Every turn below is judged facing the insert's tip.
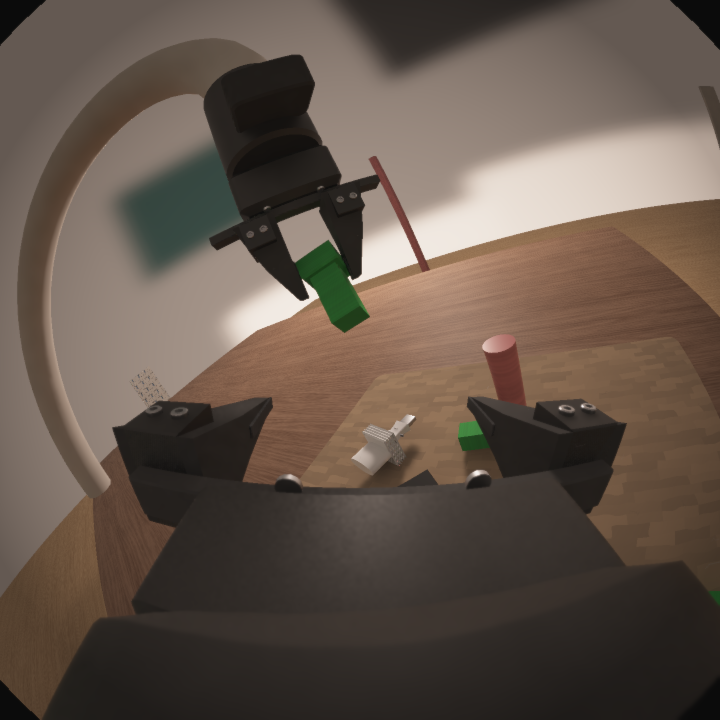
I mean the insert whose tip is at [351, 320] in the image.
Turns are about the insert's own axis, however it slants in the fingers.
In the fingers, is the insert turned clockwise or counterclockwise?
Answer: counterclockwise
